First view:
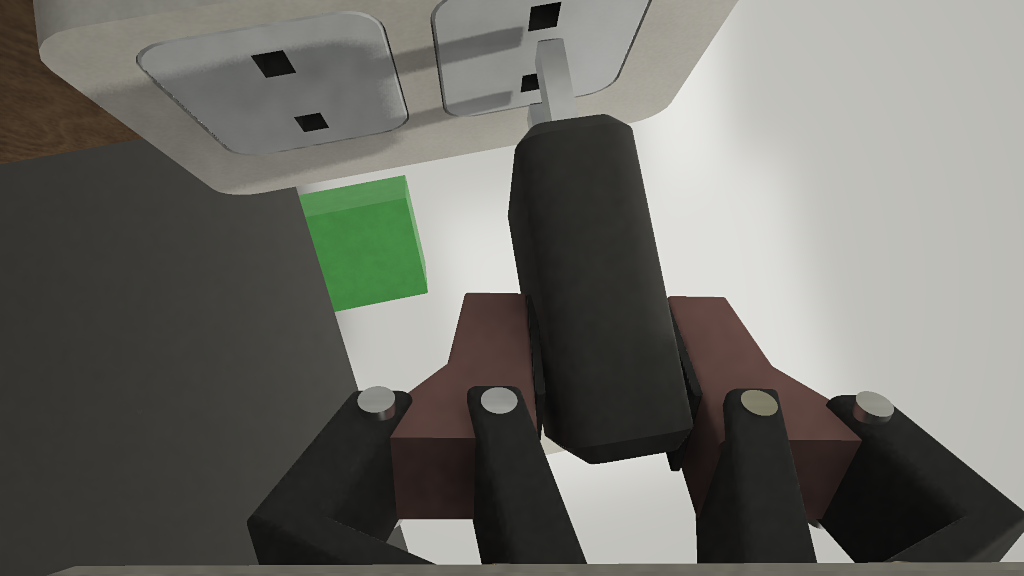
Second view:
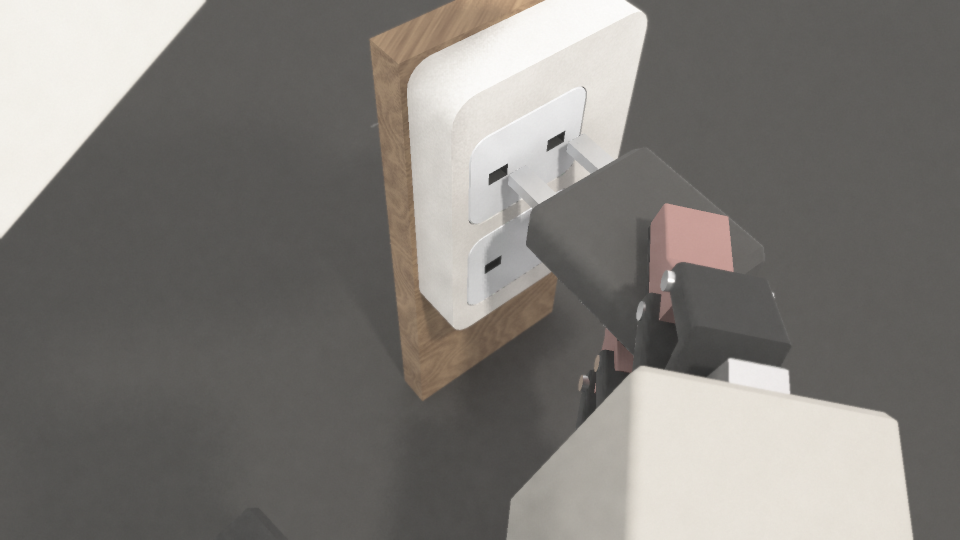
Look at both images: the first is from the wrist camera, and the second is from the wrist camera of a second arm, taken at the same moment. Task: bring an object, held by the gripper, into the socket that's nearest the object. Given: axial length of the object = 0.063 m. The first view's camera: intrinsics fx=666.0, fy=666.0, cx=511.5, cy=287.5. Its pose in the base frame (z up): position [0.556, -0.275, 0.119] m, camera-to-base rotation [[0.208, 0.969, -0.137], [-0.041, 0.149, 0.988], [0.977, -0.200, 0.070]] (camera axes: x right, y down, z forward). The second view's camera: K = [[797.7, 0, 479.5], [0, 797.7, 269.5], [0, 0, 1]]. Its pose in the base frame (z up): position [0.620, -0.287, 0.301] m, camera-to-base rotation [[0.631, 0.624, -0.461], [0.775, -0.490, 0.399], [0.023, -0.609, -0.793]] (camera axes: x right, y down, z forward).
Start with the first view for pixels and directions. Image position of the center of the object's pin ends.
(542, 81)
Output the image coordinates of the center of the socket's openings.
(538, 52)
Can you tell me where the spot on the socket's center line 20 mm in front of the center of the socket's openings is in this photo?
(564, 163)
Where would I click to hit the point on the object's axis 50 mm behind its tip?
(594, 364)
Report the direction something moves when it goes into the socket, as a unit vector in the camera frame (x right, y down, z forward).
[-0.21, -0.97, 0.14]
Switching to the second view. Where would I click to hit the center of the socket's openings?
(527, 157)
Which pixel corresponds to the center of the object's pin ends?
(545, 157)
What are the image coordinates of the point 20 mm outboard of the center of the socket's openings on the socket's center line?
(575, 198)
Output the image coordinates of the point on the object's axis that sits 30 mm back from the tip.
(617, 224)
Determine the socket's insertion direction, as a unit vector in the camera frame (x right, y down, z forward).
[-0.63, -0.62, 0.46]
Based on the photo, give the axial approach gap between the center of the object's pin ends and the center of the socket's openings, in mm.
3 mm
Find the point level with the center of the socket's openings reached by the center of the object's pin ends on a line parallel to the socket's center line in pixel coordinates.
(538, 150)
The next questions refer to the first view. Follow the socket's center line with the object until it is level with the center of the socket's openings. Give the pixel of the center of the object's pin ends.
(538, 63)
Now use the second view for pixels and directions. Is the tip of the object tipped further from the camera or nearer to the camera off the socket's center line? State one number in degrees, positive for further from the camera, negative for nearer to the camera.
-1
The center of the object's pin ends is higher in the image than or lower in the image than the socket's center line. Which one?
Higher
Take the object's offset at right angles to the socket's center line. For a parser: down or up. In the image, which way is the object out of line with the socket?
up
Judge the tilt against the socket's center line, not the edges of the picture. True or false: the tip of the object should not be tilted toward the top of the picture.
True
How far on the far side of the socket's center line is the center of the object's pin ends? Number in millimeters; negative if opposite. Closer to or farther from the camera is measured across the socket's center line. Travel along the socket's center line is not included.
2
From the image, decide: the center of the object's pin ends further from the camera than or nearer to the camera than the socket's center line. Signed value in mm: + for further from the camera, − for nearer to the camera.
2
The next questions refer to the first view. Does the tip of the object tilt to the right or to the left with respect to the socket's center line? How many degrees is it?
Right, 2°
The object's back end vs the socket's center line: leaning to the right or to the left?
Left
